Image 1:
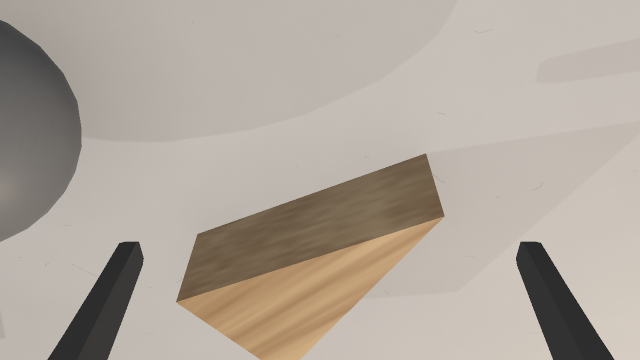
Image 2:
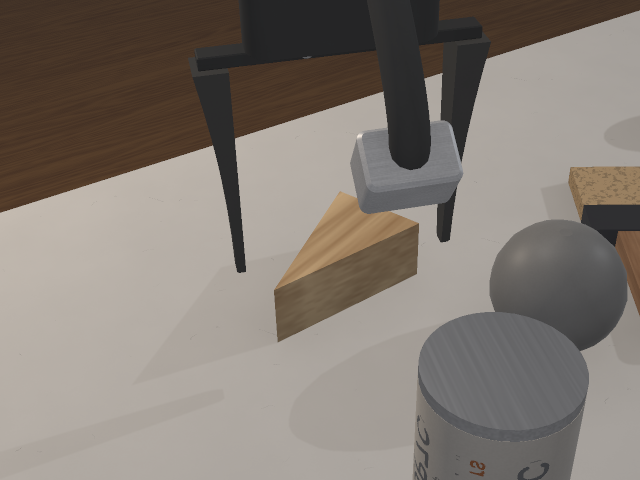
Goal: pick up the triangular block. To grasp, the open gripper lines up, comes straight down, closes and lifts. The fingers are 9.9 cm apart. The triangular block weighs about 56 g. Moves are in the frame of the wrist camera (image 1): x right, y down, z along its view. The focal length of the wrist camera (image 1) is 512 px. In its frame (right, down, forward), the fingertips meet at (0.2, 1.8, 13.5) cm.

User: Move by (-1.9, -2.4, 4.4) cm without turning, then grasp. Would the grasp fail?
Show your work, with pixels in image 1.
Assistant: Open fingertips: (130, 163) and (414, 162)
Their height above the table: 0.9 cm
Way in: a finger hits the triangular block at (437, 219).
Answer: Yes

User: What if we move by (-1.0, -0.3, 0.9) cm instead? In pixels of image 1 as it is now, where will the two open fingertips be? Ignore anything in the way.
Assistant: (117, 235) and (469, 235)
